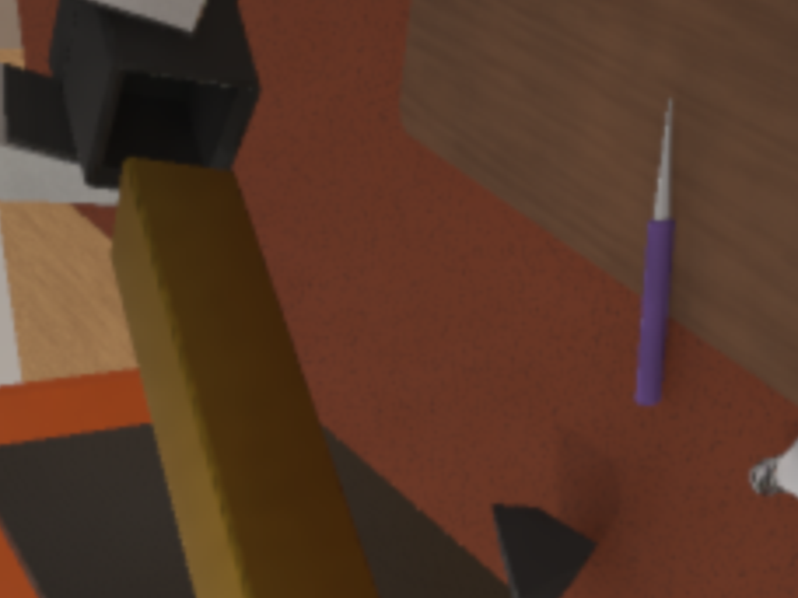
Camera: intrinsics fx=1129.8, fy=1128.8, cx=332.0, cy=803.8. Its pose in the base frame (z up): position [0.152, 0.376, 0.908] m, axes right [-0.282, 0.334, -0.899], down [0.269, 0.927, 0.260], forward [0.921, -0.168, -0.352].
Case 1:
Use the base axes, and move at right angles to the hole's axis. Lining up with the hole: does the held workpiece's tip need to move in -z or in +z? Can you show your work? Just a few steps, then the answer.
Move right ≈ 3.3 mm, along [-0.34, 0.10, -0.94]
Move away from the camera ≈ 1.4 mm, along [0.94, 0.03, -0.34]
z: 3.3 × -0.94 + 1.4 × -0.34 = -3.6 mm
So: -z
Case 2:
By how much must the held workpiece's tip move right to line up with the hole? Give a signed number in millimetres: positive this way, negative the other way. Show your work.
Tip at [172, 218], hole at [170, 136]
Gap along the axis ≈ 17.8 mm
Pushed straight in, it lands at [151, 135]
Its miss has a component of 18.3 px left
Scale that way ≈ 5.5 px/mm
Offset = 18.3 / 5.5 = 3.3 mm
So: 3.3
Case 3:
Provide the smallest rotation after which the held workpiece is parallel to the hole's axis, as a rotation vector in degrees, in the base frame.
[-3, 1, -13]
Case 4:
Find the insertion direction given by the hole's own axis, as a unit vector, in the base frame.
[0.00, -0.99, -0.10]
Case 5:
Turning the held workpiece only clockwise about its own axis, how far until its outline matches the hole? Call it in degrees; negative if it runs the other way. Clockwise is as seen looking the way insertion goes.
2
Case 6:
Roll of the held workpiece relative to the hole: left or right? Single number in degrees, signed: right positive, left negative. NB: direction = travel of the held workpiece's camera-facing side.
-2
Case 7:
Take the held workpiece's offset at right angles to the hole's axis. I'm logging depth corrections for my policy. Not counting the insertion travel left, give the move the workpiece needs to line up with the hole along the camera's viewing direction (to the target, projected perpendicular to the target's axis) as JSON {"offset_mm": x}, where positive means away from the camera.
{"offset_mm": 1.4}
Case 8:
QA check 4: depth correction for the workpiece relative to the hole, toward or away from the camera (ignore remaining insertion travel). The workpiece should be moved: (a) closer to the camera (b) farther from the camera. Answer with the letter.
b
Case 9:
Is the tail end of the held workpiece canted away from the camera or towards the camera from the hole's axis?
towards
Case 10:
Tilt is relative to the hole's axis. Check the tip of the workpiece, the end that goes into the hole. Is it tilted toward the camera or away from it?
Away from it
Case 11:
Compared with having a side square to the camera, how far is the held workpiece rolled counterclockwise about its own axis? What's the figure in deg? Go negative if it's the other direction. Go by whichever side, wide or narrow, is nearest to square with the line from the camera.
-25
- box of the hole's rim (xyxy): [103, 80, 241, 186]
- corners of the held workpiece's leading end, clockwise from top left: [124, 156], [238, 171], [215, 272], [109, 262]
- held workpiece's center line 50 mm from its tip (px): [232, 421]
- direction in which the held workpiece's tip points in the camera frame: [-0.25, -0.87, 0.43]
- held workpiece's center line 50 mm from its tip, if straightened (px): [235, 467]
